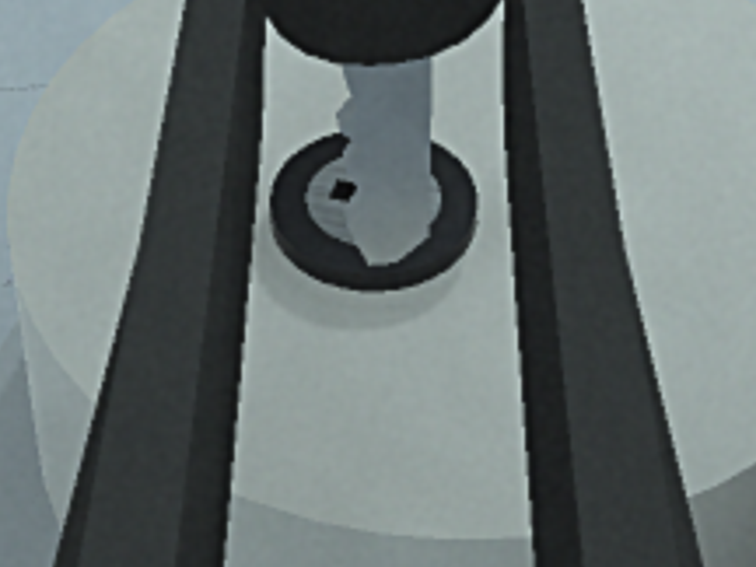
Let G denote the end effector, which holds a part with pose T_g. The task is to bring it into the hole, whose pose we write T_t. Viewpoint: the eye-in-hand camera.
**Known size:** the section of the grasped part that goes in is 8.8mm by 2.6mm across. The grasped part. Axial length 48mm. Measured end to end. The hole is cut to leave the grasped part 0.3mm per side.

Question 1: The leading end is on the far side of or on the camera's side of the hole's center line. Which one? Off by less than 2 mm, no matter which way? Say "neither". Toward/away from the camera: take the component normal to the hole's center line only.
Camera's side
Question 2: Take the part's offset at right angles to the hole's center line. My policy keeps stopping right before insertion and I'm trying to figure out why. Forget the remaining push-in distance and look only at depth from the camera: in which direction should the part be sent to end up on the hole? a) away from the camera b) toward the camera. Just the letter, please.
a
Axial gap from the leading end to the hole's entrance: 10.9 mm
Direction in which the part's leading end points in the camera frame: [-0.01, 0.85, 0.53]
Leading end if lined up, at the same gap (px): (374, 122)
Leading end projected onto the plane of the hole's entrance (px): (380, 332)
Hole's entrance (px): (373, 197)
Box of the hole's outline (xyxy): [328, 179, 418, 216]
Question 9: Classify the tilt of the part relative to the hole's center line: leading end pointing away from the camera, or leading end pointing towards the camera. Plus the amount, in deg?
0 degrees
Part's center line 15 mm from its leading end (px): (381, 138)
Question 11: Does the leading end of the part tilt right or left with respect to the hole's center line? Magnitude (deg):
0 degrees
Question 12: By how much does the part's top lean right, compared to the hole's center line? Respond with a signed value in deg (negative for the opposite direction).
0
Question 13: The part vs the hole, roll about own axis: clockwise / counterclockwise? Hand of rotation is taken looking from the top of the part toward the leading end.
Counterclockwise
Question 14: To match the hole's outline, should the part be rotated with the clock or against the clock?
with
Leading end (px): (380, 254)
